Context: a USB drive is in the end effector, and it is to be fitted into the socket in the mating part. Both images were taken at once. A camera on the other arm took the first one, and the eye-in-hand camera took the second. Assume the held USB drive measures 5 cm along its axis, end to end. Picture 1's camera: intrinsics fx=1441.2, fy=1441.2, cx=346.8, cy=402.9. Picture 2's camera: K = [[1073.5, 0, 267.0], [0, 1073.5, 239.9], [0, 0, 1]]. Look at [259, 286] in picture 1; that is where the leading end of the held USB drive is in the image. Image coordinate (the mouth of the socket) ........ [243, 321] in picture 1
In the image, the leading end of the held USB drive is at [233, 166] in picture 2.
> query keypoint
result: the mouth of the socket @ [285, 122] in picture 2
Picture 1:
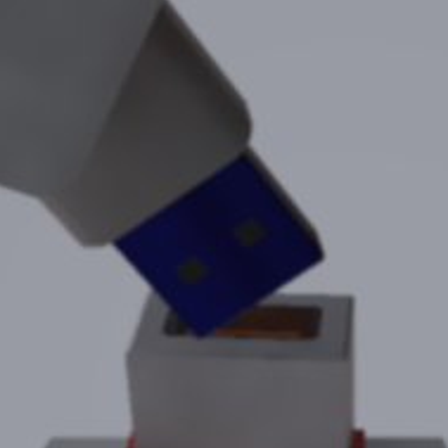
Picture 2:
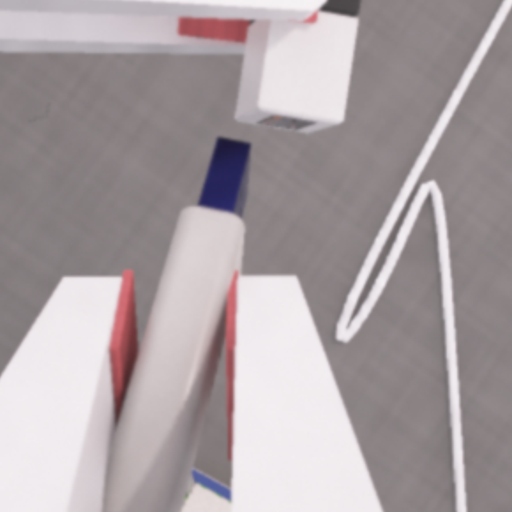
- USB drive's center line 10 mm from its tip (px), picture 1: [183, 196]
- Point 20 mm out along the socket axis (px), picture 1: [231, 95]
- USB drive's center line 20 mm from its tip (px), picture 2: [197, 296]
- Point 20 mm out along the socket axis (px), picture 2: [262, 275]
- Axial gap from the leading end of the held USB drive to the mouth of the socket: 7 mm
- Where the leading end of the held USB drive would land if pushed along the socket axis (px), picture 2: [240, 116]
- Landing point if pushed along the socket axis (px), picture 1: [262, 357]
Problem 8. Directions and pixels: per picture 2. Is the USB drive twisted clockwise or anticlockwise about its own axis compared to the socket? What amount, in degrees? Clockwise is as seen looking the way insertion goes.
13 degrees anticlockwise
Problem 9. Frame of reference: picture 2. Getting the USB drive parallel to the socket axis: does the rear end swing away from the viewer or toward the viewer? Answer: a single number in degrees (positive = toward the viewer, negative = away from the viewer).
-32
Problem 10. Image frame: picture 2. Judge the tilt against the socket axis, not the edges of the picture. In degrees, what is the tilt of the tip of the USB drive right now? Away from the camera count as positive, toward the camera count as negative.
+32°
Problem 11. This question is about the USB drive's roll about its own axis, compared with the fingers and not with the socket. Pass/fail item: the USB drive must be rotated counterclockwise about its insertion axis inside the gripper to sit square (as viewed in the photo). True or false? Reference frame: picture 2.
True
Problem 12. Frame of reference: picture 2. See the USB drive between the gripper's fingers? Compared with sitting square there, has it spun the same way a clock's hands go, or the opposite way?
It has spun the same way as a clock's hands, by 3°.
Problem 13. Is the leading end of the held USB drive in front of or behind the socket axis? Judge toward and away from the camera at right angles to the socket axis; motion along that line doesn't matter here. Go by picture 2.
Behind
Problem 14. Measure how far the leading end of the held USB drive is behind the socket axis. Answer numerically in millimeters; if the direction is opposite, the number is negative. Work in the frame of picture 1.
-6
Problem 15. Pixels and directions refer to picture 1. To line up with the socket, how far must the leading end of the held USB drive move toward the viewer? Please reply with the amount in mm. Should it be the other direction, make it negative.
-6
